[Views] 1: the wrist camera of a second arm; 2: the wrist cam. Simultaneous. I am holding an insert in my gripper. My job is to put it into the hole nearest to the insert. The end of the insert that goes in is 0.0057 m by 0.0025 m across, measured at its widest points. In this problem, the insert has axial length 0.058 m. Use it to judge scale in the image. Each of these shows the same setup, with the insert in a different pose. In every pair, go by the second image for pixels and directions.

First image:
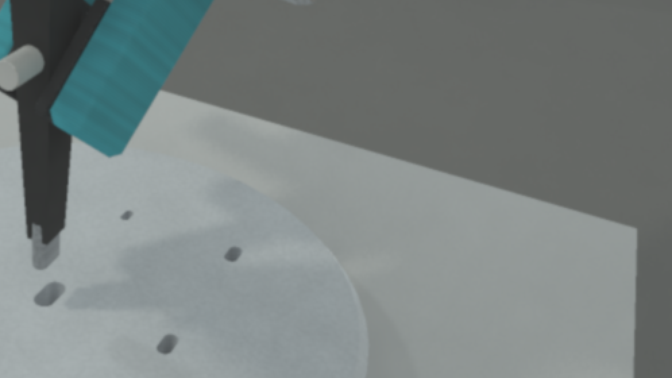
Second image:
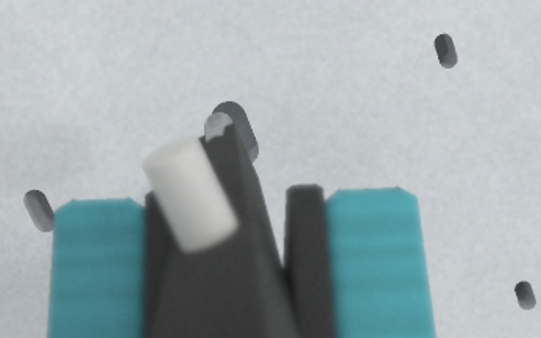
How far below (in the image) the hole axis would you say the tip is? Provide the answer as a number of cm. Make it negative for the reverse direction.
-0.14

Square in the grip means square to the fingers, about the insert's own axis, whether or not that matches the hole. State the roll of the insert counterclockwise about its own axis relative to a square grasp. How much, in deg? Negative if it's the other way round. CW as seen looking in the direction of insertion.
22

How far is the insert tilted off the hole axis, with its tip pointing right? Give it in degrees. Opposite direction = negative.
-1

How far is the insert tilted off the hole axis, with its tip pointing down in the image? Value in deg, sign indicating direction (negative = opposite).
0

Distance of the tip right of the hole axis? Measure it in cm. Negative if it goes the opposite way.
-0.08

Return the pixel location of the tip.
[226, 142]

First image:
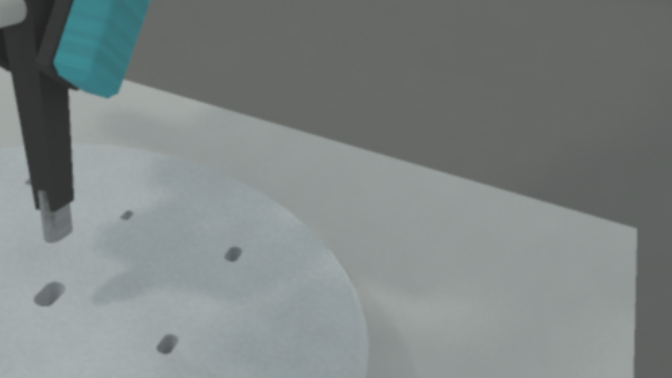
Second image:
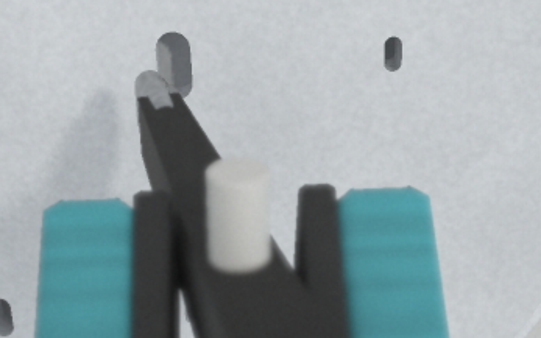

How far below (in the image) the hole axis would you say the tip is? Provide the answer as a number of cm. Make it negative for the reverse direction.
0.01

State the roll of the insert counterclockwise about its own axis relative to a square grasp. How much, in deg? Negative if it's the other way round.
-1

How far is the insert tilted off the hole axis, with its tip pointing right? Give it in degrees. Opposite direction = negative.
-15

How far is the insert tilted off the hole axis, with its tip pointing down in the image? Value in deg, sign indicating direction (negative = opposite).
-7

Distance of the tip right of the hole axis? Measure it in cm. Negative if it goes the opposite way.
-0.13

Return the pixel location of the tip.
[149, 101]

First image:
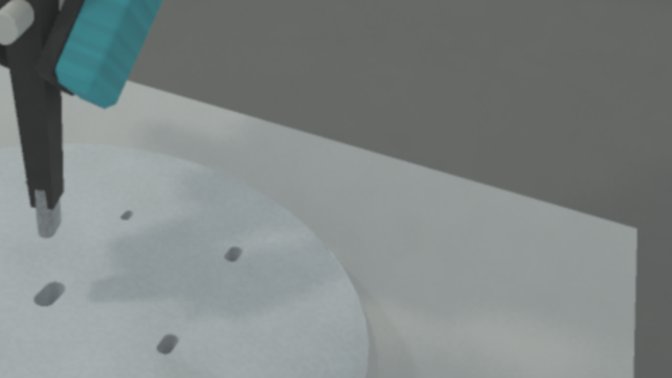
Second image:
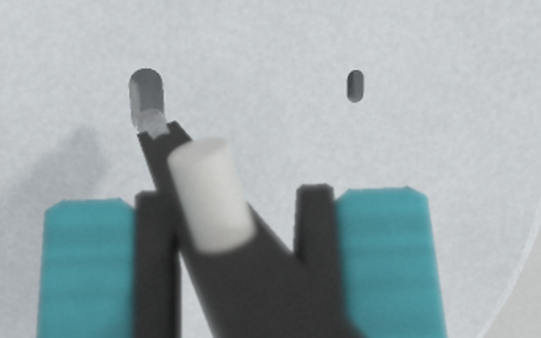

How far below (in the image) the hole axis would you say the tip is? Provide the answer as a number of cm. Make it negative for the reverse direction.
0.00

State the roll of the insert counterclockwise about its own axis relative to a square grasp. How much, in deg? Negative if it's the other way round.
14

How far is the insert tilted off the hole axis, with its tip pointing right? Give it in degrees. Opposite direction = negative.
-6

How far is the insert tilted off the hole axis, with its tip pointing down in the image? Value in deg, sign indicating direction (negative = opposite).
0

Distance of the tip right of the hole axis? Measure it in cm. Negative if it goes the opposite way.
0.02

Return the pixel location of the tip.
[156, 139]
